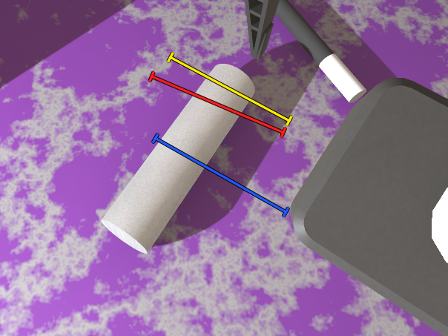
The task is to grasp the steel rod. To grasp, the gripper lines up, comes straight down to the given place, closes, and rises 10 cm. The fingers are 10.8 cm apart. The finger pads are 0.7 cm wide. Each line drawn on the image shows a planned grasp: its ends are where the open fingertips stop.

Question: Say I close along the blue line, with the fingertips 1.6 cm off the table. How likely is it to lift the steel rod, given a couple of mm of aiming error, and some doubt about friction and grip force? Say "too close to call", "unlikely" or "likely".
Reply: likely
